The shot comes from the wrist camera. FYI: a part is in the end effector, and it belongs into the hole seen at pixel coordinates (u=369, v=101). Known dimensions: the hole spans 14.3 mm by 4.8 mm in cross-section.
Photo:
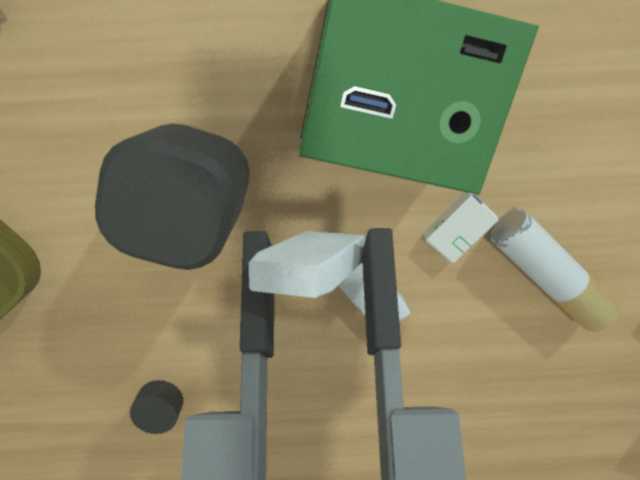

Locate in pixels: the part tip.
(342, 240)
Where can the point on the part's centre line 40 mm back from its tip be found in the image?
(292, 272)
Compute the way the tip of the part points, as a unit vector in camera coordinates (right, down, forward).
[0.32, -0.17, 0.93]
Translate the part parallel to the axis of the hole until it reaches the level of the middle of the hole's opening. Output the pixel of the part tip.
(340, 226)
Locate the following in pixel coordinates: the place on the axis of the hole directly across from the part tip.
(374, 105)
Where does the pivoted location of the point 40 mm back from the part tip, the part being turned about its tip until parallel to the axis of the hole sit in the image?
(353, 306)
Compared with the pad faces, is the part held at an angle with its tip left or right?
Right
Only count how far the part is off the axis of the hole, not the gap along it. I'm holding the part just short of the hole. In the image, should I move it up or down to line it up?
up
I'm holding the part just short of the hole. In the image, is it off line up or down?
down
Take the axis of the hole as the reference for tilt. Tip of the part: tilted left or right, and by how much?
Right by 19°
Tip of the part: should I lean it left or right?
Left.
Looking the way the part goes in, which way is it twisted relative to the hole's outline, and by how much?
Counterclockwise, 14°
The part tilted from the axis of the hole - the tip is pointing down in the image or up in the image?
Down
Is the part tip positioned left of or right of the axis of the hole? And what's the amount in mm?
Left, 7.9 mm
